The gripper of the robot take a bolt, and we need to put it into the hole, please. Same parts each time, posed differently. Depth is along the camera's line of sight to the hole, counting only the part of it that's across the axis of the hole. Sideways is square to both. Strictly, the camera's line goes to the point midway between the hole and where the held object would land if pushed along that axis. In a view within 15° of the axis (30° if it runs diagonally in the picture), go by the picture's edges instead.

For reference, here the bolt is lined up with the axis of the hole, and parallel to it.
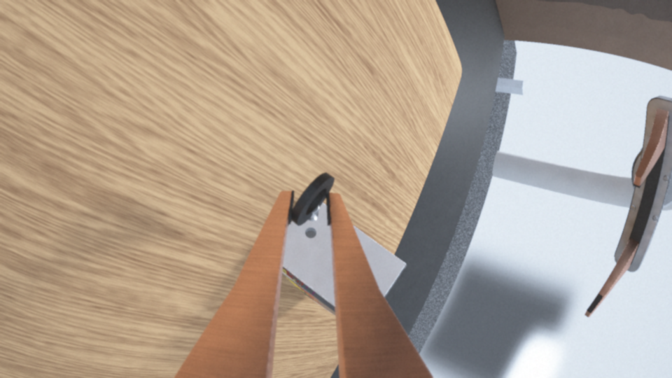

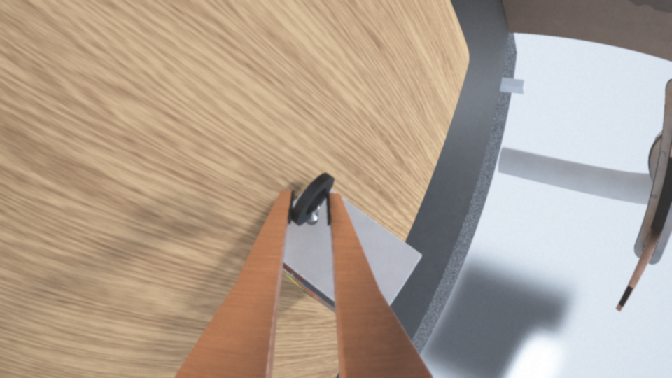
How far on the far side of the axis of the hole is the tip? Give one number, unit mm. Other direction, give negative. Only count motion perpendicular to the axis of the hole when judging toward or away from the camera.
0

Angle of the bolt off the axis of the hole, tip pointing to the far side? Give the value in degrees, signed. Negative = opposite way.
0

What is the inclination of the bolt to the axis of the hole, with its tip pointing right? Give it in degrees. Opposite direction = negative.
0

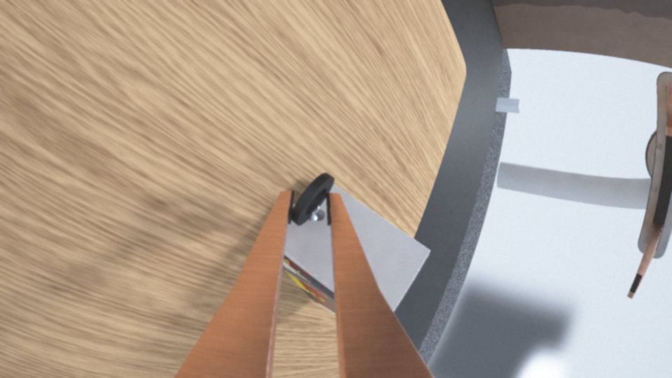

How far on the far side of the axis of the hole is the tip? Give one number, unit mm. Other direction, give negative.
-2

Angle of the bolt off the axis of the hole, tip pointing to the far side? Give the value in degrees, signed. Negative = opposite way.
5

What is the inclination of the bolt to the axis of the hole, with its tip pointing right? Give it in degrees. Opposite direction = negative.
0

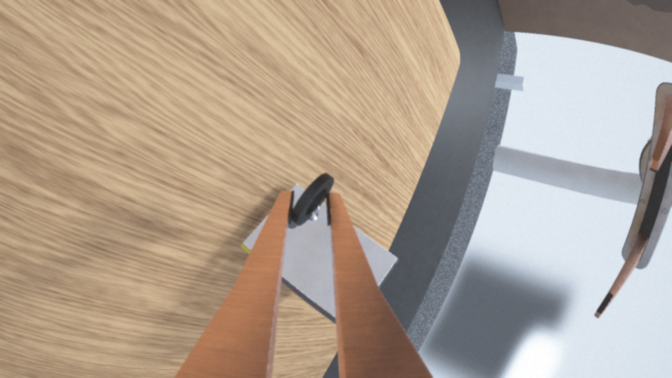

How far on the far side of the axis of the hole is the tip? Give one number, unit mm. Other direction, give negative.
-1

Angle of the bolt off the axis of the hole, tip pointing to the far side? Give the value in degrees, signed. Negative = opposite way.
0

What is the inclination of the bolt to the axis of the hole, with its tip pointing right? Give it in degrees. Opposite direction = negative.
0

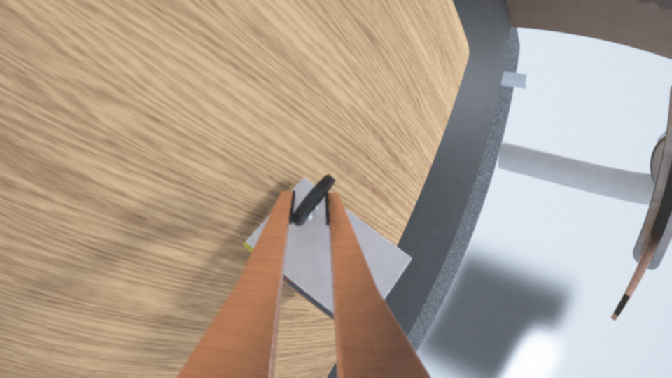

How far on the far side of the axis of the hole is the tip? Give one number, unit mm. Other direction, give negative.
1

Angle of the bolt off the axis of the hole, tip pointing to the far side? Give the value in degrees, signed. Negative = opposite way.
1

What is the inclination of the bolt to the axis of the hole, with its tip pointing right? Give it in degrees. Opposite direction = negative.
-8

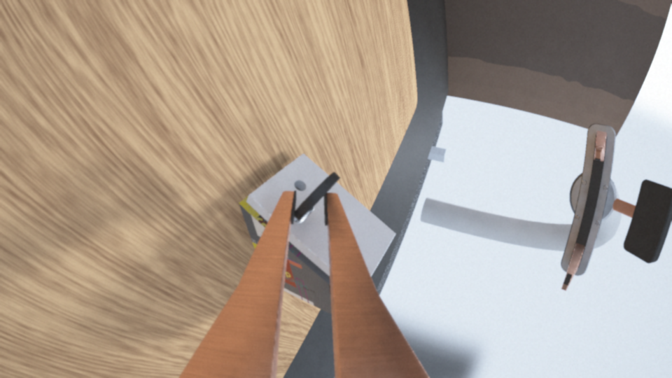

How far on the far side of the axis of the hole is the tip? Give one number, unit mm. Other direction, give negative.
-17

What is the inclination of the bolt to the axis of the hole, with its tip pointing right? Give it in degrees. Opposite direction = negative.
-4

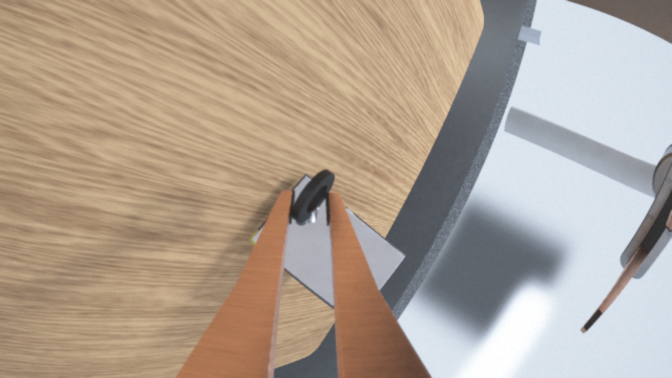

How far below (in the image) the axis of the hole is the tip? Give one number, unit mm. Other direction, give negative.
0

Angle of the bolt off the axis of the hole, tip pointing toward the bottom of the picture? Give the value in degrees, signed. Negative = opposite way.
22

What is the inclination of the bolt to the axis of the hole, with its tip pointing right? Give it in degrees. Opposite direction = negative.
-4

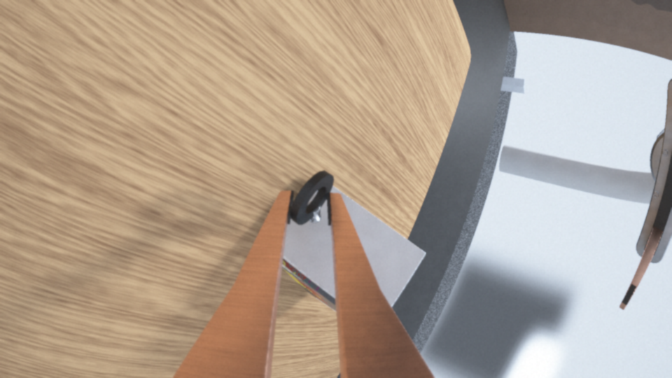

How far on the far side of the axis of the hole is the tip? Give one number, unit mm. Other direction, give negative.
-1

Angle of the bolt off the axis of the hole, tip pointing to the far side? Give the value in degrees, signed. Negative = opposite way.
-3

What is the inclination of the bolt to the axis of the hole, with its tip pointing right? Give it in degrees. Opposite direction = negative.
4
